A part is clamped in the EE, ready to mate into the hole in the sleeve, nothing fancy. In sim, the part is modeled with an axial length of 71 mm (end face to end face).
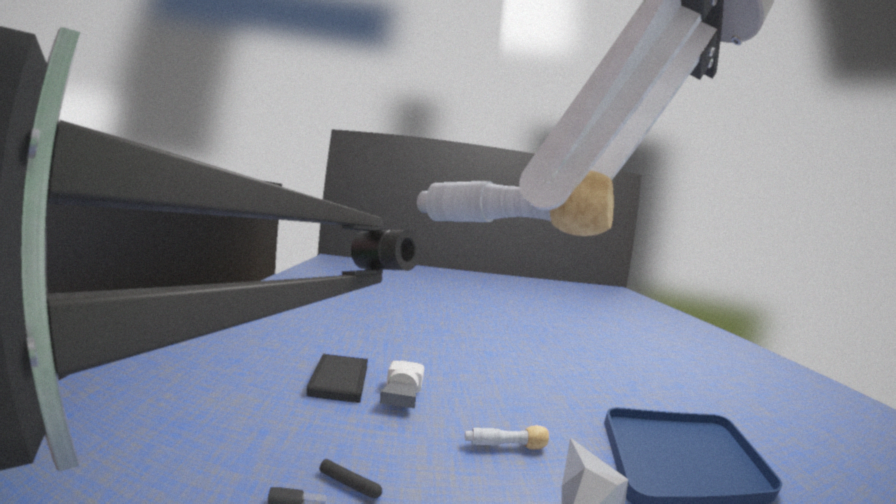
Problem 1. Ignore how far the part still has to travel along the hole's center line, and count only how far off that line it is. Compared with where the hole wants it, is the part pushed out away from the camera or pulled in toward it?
Pushed out
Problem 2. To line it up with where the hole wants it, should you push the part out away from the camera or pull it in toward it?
Pull in
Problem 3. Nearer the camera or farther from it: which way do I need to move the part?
Nearer the camera.
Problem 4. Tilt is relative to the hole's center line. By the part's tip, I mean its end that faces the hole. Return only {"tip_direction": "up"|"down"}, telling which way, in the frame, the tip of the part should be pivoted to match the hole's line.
{"tip_direction": "down"}
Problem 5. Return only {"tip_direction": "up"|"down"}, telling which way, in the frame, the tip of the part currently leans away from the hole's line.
{"tip_direction": "up"}
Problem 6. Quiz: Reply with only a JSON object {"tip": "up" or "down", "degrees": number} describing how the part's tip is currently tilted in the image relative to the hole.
{"tip": "up", "degrees": 3}
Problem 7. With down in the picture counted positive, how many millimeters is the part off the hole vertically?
-18.2 mm
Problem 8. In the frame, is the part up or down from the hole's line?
It's up from the line in the frame.
